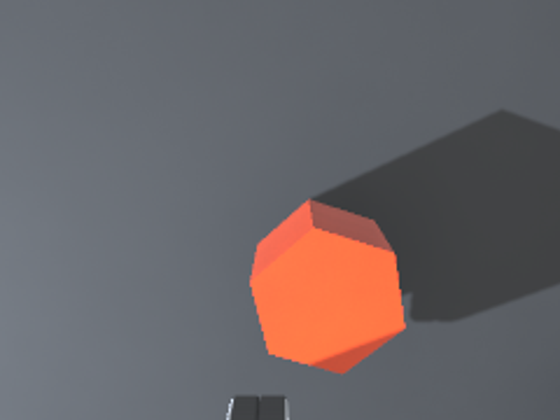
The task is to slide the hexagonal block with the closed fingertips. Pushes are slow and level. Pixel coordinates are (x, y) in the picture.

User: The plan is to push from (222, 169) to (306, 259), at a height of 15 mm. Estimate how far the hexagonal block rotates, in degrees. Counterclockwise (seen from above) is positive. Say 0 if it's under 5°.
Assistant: 0
